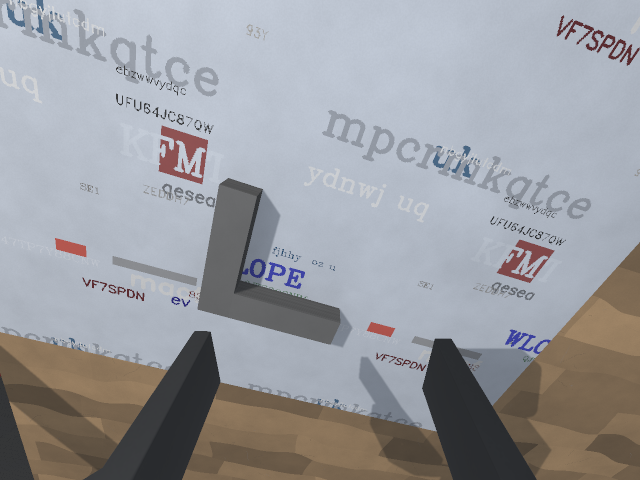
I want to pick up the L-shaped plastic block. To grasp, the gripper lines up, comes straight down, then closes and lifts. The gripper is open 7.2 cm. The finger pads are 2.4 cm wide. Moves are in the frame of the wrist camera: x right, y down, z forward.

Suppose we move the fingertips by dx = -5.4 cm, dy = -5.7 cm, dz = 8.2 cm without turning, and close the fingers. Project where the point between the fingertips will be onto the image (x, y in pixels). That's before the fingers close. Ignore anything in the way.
[235, 215]

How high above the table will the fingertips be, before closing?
1.2 cm

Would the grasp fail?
No.

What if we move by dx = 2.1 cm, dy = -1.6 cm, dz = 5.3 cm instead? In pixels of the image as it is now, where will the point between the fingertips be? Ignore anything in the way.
[360, 288]

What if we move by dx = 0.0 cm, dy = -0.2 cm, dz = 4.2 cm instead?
[320, 320]

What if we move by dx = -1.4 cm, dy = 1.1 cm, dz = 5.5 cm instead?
[294, 338]

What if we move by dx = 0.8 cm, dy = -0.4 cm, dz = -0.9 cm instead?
[348, 361]
